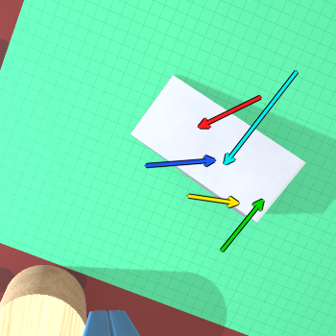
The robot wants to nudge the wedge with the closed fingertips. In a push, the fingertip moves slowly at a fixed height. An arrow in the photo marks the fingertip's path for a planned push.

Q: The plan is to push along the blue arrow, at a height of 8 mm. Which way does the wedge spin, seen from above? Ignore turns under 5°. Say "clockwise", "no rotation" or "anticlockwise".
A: clockwise
